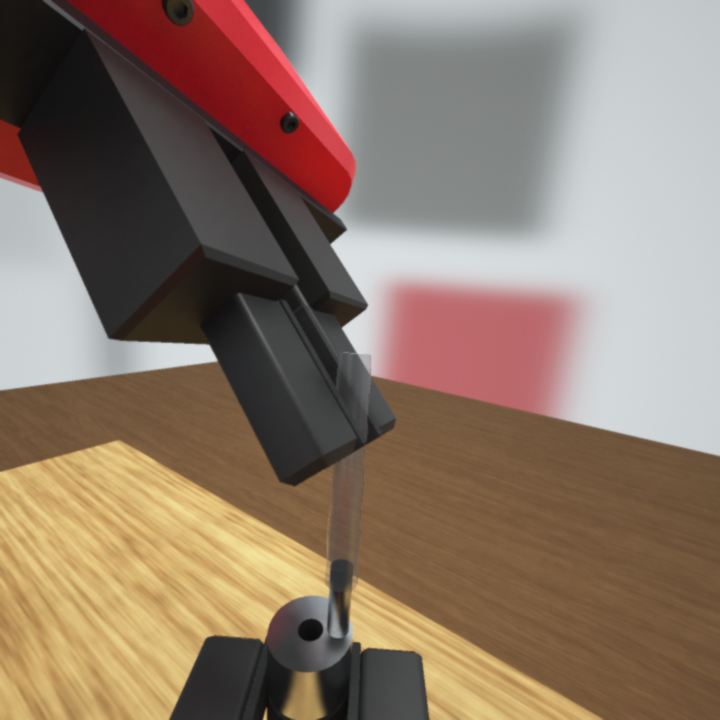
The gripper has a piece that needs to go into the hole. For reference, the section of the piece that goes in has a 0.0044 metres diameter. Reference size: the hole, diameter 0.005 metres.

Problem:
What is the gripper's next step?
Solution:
Tilt the piece's back end 9° toward the viewer, pivoting on its tip. Shift the piece 5.3 mm to the left and 1.1 mm away from the viewer. Then push it straight in.
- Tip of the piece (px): (337, 629)
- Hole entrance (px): (310, 629)
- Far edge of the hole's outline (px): (311, 618)
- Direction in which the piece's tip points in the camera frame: [-0.06, 1.00, 0.04]
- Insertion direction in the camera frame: [-0.05, 0.98, 0.20]
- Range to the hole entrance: 9.0 cm
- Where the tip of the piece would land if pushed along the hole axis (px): (337, 635)
